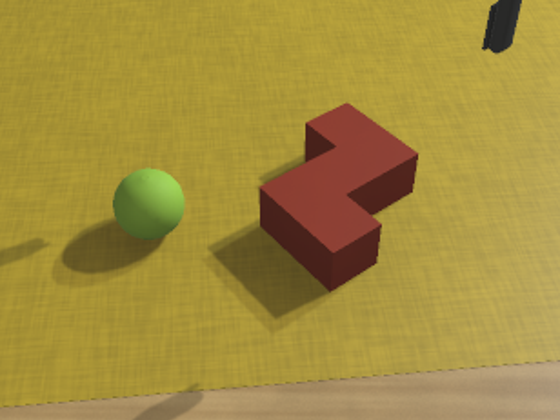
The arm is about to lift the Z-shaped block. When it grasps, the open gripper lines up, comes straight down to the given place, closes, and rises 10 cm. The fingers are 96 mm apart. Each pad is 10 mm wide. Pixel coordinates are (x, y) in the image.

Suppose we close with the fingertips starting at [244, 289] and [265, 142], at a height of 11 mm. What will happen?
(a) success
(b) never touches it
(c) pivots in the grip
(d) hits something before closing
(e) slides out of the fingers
e
